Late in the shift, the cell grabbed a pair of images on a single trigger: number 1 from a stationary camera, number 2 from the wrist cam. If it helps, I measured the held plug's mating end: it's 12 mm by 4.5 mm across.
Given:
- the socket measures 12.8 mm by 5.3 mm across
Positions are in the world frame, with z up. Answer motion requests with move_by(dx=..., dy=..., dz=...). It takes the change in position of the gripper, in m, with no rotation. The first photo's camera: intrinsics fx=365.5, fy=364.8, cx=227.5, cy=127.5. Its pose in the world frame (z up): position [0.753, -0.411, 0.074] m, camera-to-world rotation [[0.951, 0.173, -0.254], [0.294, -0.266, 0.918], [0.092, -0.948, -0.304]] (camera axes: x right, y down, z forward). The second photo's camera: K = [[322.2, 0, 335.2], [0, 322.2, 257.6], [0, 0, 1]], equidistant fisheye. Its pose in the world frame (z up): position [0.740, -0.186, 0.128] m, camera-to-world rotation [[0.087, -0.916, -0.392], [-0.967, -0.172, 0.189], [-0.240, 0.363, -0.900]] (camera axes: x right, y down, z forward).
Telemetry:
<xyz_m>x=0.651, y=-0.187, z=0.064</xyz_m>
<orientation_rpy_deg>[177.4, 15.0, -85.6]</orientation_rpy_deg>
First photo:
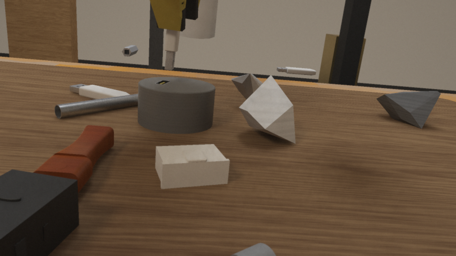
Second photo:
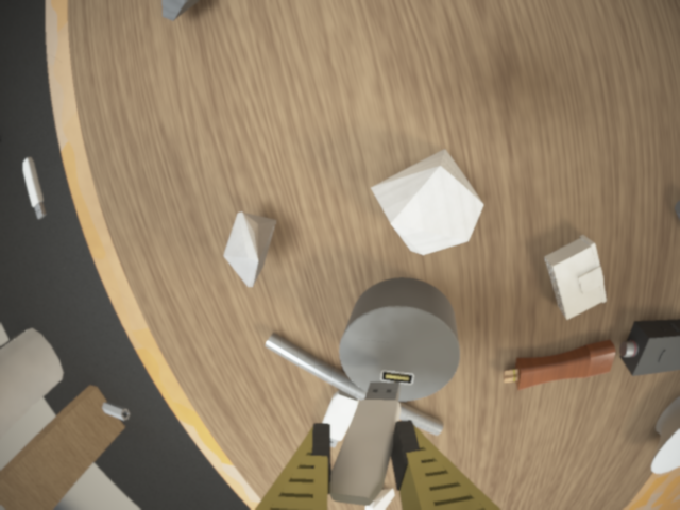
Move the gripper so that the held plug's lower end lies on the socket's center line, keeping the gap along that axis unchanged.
move_by(dx=-0.002, dy=-0.004, dz=0.000)

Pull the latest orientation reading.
[177.4, 15.0, -85.6]
